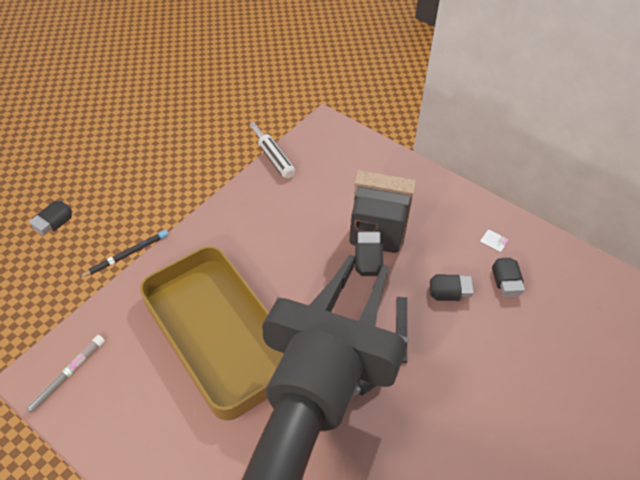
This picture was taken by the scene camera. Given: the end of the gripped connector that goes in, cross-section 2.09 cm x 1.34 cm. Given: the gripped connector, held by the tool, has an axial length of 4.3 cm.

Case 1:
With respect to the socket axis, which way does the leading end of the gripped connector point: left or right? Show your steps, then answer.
Leading end at (368, 235)
30 mm back along its center line: (369, 262)
If it were straight, that would be at (363, 258)
The difference has a component of 6.5 px right
At about 1.02 px/mm, that's 6.5 / 1.02 = 6.4 mm
Its back end leans asin(6.4 / 30) = 12° that way, so its leading end points left
So: left
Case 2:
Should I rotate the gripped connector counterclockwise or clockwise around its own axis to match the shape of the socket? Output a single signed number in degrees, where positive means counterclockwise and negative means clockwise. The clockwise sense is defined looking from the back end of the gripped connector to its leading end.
-2
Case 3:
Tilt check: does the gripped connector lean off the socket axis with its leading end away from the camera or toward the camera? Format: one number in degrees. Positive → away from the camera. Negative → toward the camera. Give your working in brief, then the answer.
If it were straight, the gripped connector would be seen about 52° from end-on
It's seen about 63° from end-on
Its back end leans 63 - 52 = 11° away from the camera, so its leading end points toward the camera
So: -11
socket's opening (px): (366, 226)
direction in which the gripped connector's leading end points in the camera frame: [0.02, -0.90, 0.44]
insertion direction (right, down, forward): [0.22, -0.77, 0.59]
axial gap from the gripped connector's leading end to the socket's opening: 10.1 mm
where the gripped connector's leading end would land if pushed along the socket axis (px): (370, 227)
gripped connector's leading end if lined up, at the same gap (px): (364, 234)
